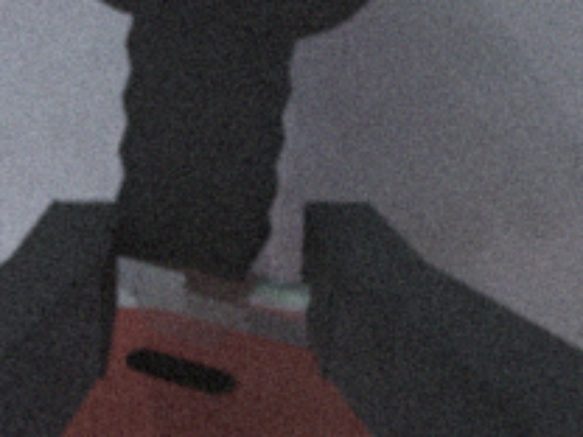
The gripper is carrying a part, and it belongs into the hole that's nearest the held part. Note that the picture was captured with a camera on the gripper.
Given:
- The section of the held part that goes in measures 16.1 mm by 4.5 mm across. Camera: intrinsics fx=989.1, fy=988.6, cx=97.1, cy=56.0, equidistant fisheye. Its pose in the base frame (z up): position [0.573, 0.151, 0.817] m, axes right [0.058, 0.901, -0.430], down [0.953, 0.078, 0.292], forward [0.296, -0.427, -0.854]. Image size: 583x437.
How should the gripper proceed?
It's lined up and straight, so slide it straight in.

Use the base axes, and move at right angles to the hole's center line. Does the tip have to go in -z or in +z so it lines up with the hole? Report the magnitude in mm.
-z, 0.4 mm

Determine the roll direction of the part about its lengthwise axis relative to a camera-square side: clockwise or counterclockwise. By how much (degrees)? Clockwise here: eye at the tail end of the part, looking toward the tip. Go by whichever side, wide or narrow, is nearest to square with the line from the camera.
Clockwise, 17°

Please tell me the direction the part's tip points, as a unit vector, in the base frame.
[0.99, -0.12, 0.00]

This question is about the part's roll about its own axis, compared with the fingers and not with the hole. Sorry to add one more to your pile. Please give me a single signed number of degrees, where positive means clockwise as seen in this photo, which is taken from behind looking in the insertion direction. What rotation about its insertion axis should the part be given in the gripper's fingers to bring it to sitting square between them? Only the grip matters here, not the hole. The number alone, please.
-21

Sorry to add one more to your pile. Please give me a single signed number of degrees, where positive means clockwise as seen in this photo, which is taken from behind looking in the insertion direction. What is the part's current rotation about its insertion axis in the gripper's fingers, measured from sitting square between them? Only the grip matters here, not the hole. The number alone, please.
21

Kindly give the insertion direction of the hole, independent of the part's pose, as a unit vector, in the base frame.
[0.99, -0.12, 0.00]

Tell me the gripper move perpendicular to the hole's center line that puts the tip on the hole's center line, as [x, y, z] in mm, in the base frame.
[0.0, 0.0, -0.4]
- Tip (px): (183, 333)
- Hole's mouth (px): (180, 371)
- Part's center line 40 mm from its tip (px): (210, 85)
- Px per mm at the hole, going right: 6.5
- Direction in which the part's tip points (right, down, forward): [-0.05, 0.94, 0.34]
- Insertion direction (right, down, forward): [-0.05, 0.94, 0.35]
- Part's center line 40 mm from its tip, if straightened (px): (210, 86)
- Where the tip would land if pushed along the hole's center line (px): (179, 372)
